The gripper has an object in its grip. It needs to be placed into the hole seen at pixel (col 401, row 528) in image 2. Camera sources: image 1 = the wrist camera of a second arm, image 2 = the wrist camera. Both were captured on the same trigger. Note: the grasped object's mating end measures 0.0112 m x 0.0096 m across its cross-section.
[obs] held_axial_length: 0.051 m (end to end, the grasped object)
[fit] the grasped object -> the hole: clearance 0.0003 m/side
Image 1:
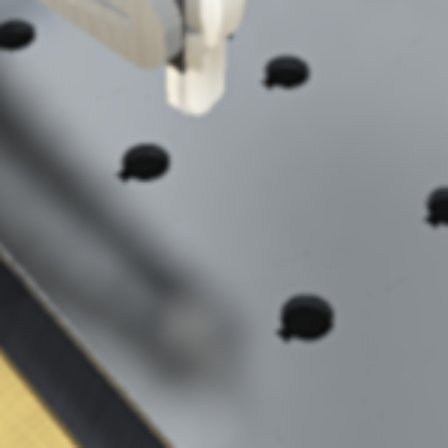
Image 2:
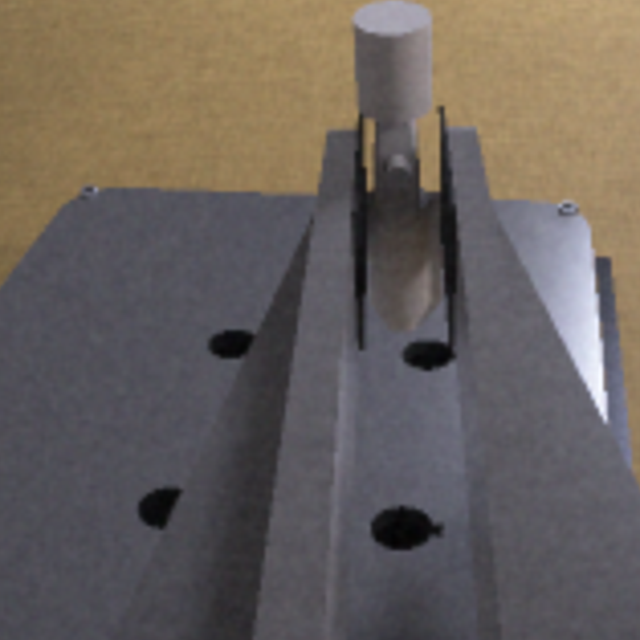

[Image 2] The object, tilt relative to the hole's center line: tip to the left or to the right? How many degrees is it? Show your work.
Tip at [401, 325]
50 mm back along its center line: [392, 24]
If it were straight, that would be at [393, 24]
The difference has a component of 0.9 px to the left
At about 7.26 px/mm, that's 0.9 / 7.26 = 0.1 mm
Its upper end leans asin(0.1 / 50) = 0° that way
Answer: 0 degrees
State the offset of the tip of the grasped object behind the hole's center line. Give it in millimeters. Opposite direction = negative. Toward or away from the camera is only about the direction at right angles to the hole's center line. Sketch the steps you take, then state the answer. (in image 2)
Image 2: tip at [401, 325], hole at [401, 528]
Image 1: tip at [197, 105], hole at [145, 162]
Let g be the gap along the axis, d the offset away from image 2's camera, and s the offset to the right in image 2
s ≈ 0.9 mm
In image 2 it looks 32.1 mm out along the axis: 0.7 g + 0.72 d = 32.1
In image 1 it looks 9.8 mm out along the axis: 0.64 g - 0.56 d - 0.53 s = 9.8
Solving: g = 29.8 mm, d = 15.7 mm
Answer: 15.7
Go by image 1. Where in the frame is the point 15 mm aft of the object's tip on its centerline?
[197, 48]
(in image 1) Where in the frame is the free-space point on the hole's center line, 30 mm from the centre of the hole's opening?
[140, 60]
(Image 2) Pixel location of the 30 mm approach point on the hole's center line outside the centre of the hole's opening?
[397, 385]
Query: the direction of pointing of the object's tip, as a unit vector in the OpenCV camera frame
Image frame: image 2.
[0.03, 0.92, 0.39]
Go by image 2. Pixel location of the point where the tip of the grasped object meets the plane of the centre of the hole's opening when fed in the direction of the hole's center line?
[405, 464]
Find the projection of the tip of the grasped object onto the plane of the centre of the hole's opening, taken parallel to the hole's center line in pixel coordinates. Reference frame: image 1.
[198, 206]
